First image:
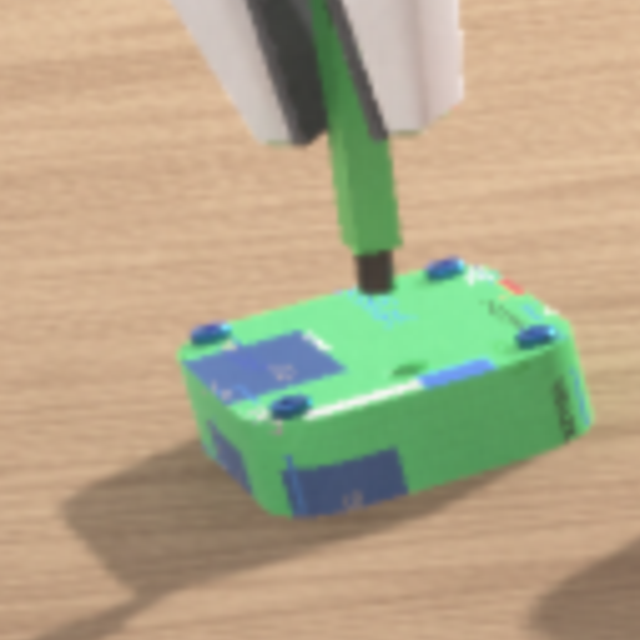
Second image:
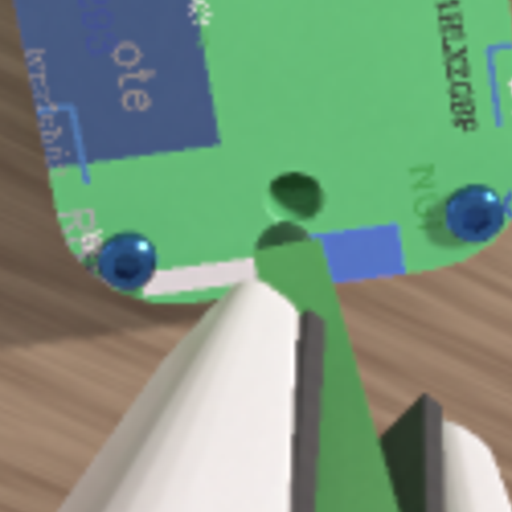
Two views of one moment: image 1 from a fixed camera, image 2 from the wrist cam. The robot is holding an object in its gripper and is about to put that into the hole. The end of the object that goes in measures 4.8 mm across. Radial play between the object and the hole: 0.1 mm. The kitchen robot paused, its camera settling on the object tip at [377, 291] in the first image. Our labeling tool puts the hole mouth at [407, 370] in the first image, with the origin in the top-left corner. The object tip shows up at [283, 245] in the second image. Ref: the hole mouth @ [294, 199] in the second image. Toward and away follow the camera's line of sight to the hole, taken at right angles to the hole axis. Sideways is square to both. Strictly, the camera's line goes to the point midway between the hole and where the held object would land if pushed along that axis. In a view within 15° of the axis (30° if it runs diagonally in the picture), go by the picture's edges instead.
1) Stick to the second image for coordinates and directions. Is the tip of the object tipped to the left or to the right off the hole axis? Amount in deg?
7.1 degrees left

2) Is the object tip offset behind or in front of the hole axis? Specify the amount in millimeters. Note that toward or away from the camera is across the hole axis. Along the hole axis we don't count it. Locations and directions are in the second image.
1.6 mm in front

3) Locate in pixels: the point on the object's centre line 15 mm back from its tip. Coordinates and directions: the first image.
[363, 176]

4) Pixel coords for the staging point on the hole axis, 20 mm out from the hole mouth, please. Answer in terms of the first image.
[369, 222]

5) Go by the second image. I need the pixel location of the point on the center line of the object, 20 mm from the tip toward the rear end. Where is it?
[316, 380]

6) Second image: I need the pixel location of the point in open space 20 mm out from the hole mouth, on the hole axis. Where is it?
[296, 325]

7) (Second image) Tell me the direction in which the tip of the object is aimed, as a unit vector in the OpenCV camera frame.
[-0.13, -0.26, 0.95]

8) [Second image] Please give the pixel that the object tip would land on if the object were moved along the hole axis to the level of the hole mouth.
[283, 183]

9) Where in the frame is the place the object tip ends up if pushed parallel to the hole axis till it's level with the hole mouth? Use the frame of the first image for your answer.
[398, 368]

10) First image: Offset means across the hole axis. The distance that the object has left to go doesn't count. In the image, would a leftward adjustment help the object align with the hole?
No
